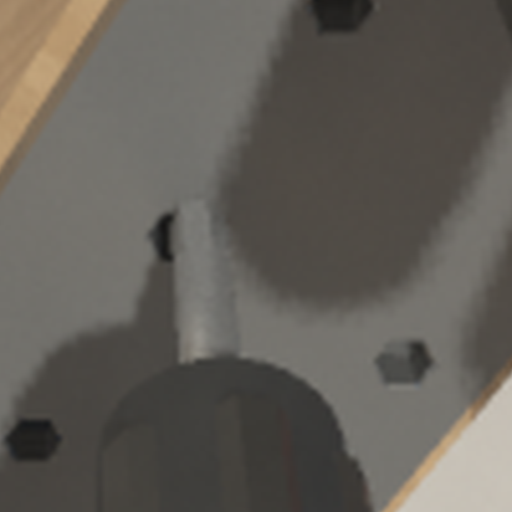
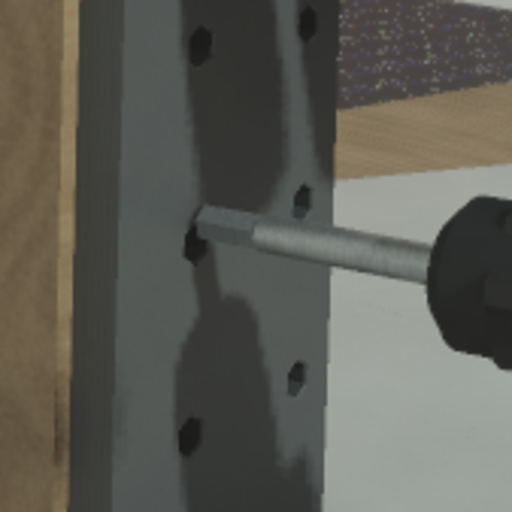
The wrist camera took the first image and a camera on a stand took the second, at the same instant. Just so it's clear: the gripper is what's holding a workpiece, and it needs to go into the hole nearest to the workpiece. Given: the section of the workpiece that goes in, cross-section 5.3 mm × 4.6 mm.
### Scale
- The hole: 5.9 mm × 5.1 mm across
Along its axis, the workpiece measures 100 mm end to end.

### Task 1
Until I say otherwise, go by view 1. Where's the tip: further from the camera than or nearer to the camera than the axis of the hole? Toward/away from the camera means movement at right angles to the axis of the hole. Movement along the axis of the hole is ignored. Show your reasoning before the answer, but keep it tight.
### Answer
View 1: tip at (198, 219), hole at (178, 238)
View 2: tip at (204, 221), hole at (196, 243)
Let g be the gap along the axis, d the offset away from view 1's camera, and s the offset to the right in view 1
s ≈ 2.0 mm
In view 1 it looks -1.8 mm out along the axis: 0.46 g + 0.89 d - 0.01 s = -1.8
In view 2 it looks 0.4 mm out along the axis: 0.82 g + 0.47 d + 0.33 s = 0.4
Solving: g = 1.2 mm, d = -2.6 mm
=> nearer

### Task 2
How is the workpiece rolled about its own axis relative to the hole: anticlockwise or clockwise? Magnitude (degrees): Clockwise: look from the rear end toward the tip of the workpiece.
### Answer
14° anticlockwise
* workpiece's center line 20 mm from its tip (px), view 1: (207, 324)
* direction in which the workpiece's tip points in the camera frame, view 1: [0.00, -0.54, 0.84]
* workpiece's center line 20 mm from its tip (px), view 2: (326, 245)
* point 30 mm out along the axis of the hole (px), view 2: (380, 281)
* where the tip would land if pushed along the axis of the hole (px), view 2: (198, 220)
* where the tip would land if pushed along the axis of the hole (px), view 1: (197, 214)

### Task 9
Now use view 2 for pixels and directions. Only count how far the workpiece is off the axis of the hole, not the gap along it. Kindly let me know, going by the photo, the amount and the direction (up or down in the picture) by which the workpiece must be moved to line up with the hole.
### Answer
Down, 3.1 mm
